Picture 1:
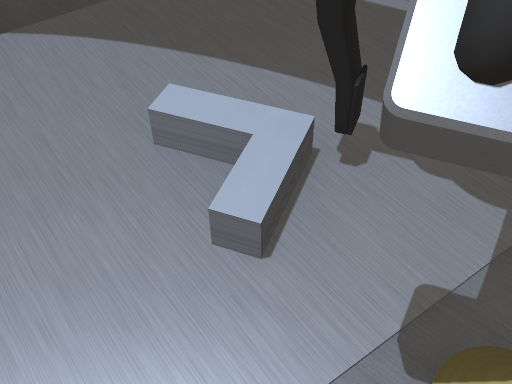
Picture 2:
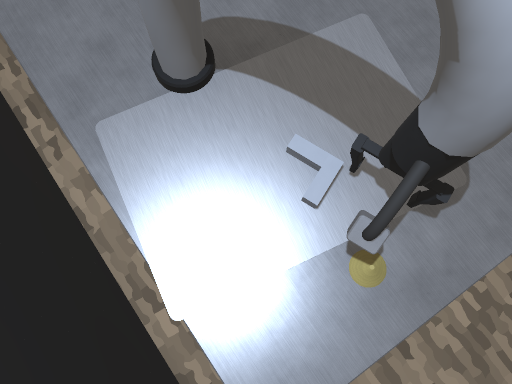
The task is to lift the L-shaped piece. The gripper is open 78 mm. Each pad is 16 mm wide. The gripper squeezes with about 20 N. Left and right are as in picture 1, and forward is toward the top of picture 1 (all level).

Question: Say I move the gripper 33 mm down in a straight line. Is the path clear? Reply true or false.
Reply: false
